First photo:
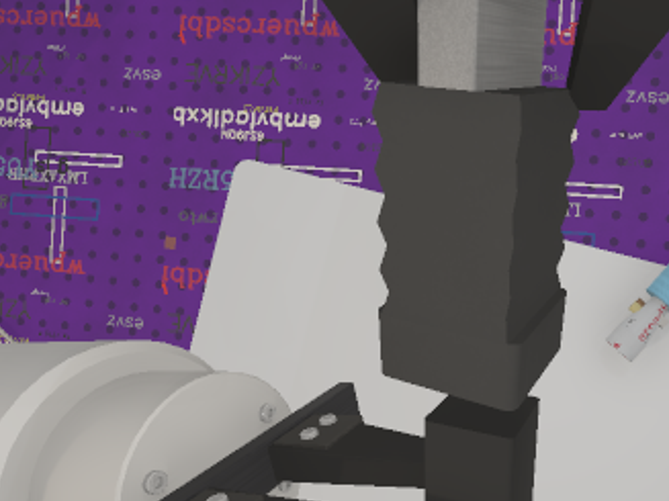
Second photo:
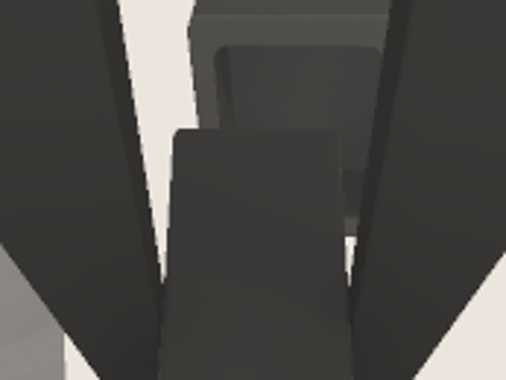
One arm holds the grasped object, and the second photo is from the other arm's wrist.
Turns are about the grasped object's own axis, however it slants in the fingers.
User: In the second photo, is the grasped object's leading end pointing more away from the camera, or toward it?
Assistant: Toward
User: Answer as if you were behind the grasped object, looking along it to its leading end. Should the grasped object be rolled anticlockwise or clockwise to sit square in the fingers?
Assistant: Anticlockwise
